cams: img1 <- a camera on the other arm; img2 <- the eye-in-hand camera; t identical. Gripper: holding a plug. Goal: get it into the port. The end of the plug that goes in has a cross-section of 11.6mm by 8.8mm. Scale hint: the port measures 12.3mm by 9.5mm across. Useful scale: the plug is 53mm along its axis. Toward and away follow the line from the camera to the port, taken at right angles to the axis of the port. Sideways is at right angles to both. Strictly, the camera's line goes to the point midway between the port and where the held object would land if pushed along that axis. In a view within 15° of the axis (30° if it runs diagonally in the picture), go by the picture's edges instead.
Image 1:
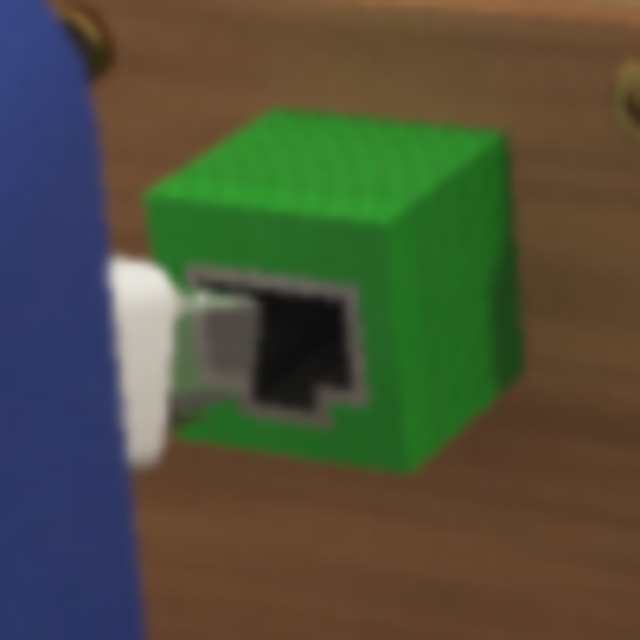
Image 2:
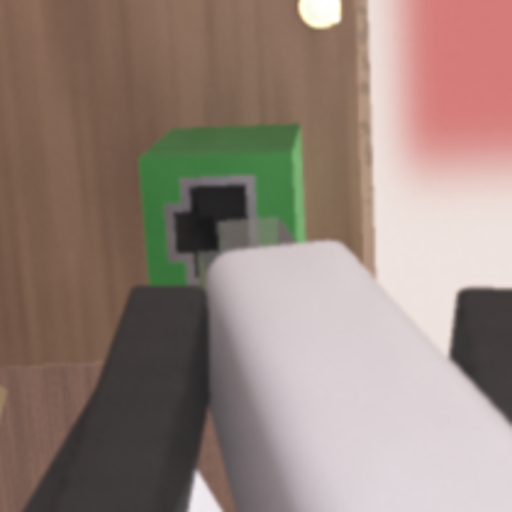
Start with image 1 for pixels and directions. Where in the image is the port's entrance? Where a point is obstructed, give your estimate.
[276, 335]
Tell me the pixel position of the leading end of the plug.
[185, 335]
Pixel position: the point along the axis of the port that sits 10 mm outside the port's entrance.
[204, 389]
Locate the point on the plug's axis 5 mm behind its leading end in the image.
[147, 340]
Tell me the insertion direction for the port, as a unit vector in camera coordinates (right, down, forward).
[0.47, -0.47, 0.75]
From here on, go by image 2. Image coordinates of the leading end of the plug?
[248, 268]
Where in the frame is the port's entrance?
[220, 231]
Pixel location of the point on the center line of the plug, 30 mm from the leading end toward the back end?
[327, 419]
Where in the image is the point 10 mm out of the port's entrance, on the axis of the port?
[206, 260]
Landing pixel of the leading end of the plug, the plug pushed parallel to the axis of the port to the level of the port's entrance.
[259, 231]
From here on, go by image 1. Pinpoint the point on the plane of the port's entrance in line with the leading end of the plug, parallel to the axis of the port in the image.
[273, 271]
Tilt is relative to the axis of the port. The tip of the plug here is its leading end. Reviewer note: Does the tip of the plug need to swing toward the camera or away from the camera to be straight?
The tip needs to swing 12° toward the camera.
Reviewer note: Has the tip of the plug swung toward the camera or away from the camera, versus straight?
The tip has swung 12° away from the camera.
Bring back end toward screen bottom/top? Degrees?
Toward screen bottom, 14°
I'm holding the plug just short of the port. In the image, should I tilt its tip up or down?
Up
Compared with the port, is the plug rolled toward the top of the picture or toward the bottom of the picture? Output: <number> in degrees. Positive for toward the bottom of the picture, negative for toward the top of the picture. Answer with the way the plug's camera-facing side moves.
3
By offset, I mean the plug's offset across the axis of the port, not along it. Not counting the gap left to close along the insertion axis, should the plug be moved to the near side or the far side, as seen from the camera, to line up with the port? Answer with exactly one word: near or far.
far
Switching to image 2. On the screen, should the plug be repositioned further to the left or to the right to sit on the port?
It should be repositioned further to the left.
